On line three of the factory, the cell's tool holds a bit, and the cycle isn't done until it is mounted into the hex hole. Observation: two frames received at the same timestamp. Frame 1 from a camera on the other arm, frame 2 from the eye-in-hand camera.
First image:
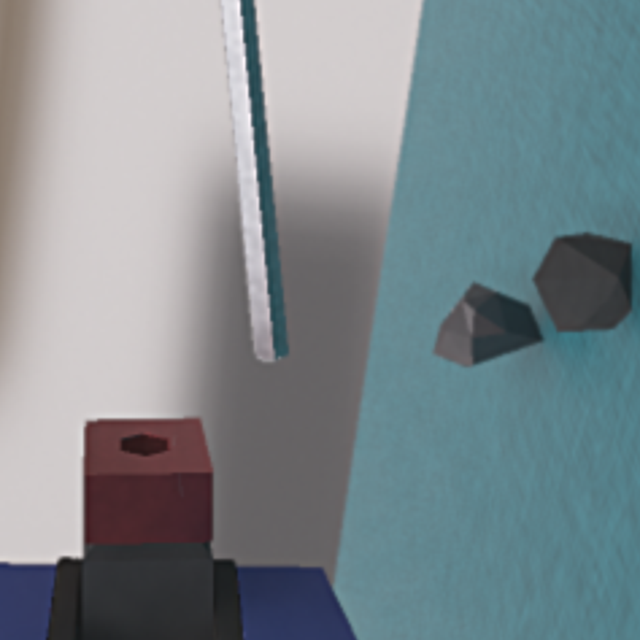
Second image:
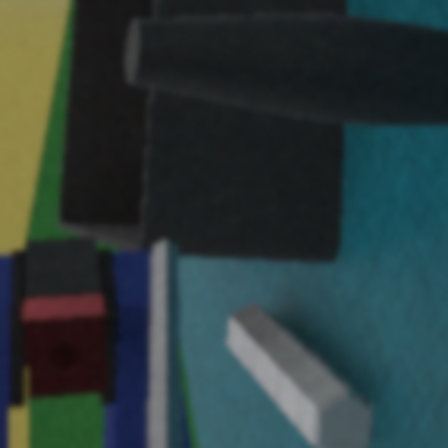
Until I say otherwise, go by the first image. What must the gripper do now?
Swing the bit's tail end 6 deg to the right and 3 deg further from the camera, pivoting on its tip. Shift the bit 10.6 mm to the left and 14.6 mm nearer to the camera. Then slide it straight in.
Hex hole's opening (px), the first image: (145, 444)
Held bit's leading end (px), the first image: (271, 354)
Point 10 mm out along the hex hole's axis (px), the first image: (145, 316)
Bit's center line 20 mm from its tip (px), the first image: (250, 138)
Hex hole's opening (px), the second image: (65, 356)
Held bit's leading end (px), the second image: (165, 252)
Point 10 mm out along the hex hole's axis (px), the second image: (67, 402)
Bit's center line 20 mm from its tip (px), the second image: (165, 344)
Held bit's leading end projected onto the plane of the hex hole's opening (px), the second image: (163, 244)
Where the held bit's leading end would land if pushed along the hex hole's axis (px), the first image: (271, 380)
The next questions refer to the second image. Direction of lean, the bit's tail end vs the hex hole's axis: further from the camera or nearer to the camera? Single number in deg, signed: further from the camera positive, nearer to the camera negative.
+1
